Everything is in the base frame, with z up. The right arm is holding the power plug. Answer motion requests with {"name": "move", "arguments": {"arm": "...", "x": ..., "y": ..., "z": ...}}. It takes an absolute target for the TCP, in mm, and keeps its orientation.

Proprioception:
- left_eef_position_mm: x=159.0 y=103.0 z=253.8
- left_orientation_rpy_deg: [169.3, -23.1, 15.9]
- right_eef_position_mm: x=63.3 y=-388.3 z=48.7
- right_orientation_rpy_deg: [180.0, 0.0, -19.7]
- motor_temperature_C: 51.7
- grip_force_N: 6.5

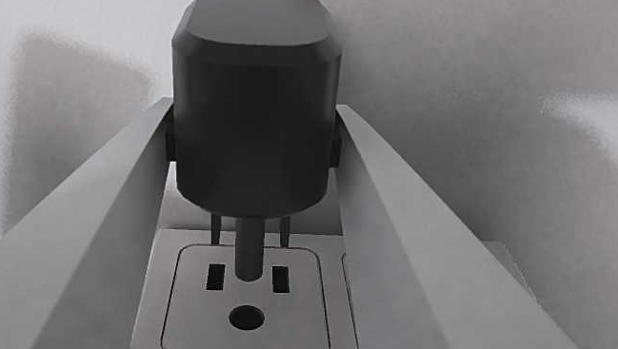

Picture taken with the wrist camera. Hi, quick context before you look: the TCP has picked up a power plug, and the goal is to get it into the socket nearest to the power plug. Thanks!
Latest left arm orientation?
[169.3, -23.1, 15.9]
